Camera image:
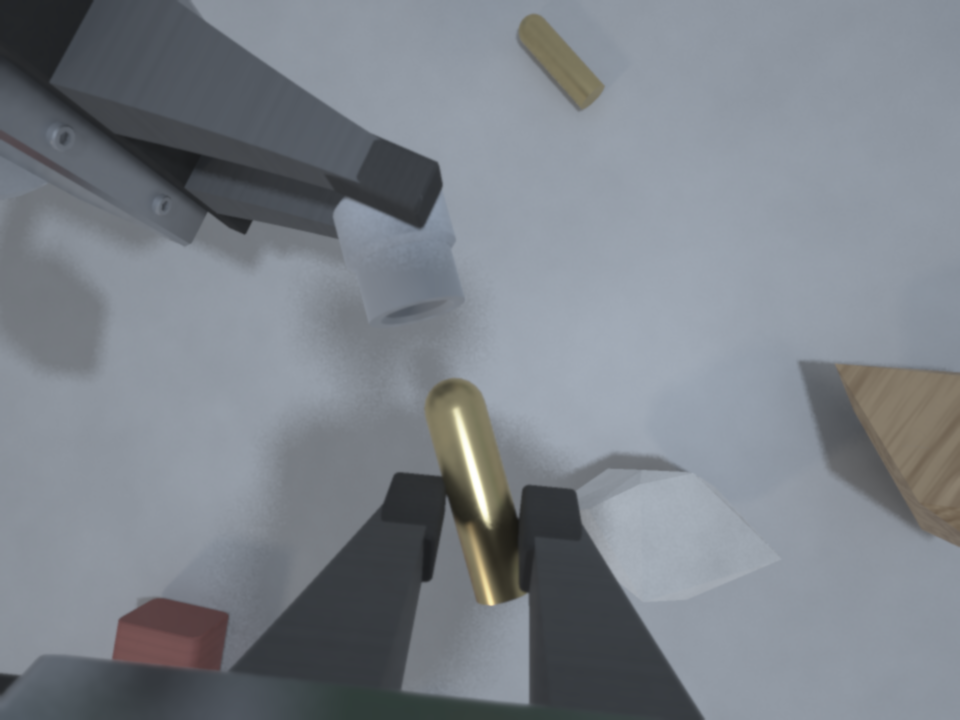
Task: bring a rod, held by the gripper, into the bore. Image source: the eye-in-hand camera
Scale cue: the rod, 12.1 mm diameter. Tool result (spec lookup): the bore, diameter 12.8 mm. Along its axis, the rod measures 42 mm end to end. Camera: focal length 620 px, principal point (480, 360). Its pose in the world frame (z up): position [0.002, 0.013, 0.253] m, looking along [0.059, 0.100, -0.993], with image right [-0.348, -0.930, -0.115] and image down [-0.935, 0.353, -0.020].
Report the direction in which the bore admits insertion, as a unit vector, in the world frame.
[1.00, -0.08, -0.05]

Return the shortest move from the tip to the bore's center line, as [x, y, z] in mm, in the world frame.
[0.2, 2.1, 0.2]

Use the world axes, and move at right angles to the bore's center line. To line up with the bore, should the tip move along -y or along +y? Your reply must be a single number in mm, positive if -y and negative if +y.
-2

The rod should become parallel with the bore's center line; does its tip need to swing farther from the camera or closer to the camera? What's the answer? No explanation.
Farther

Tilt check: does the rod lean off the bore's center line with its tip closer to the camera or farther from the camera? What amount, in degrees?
Closer, 4°

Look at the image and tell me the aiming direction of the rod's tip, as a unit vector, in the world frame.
[1.00, -0.08, 0.02]

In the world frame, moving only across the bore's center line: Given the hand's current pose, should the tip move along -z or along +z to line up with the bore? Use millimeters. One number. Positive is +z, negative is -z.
0

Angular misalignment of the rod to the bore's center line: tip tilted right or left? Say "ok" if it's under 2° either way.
ok
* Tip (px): (446, 379)
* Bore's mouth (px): (417, 312)
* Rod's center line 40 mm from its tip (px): (502, 578)
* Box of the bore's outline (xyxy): [386, 301, 448, 322]
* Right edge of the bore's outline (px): (449, 304)
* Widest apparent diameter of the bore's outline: 65 px
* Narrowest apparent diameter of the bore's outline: 13 px
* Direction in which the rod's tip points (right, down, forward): [-0.27, -0.96, 0.03]
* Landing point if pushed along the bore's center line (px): (427, 309)
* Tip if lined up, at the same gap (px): (436, 382)
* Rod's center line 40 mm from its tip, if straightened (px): (502, 582)
